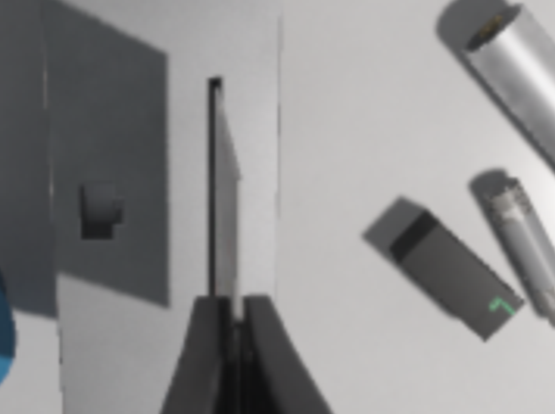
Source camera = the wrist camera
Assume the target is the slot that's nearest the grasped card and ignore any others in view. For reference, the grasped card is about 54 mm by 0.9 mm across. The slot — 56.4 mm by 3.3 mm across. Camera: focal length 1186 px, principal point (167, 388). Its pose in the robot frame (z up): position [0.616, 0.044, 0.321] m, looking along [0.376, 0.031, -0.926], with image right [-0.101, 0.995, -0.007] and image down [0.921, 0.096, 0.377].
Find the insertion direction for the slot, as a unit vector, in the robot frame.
[0.00, 0.00, -1.00]
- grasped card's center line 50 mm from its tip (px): (226, 295)
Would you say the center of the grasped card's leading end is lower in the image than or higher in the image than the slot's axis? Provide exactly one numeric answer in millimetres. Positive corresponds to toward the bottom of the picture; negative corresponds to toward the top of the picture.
-0.9
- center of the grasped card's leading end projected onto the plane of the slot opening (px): (214, 206)
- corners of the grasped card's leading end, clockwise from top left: (214, 95), (218, 95), (219, 339), (214, 339)
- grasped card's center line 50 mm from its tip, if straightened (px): (226, 296)
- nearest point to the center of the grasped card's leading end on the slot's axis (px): (216, 226)
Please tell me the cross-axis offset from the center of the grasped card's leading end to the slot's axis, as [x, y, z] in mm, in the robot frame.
[0.9, 0.1, 0.0]
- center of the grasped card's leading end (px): (216, 222)
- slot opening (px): (214, 210)
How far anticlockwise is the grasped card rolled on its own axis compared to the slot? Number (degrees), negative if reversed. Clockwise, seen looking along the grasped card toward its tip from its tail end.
0
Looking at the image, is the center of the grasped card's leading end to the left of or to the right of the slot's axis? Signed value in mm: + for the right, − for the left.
0.0
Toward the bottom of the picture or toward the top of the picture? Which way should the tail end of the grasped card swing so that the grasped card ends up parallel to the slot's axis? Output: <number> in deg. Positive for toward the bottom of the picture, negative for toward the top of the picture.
0
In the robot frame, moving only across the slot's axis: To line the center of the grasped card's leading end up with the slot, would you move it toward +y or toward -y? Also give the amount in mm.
+y, 0.1 mm
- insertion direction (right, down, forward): [0.01, -0.38, 0.93]
